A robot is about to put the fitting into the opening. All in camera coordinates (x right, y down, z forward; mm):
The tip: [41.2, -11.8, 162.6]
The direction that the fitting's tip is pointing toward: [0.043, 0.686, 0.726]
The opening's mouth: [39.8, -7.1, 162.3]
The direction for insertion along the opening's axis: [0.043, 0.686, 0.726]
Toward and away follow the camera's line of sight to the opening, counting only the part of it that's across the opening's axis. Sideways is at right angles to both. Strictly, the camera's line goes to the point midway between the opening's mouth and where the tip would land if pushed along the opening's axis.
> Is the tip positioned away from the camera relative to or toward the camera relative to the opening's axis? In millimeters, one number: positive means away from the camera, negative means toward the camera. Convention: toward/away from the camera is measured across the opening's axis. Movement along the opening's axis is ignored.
3.8
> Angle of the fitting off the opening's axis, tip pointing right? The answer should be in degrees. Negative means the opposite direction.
0
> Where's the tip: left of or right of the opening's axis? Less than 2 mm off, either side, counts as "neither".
neither
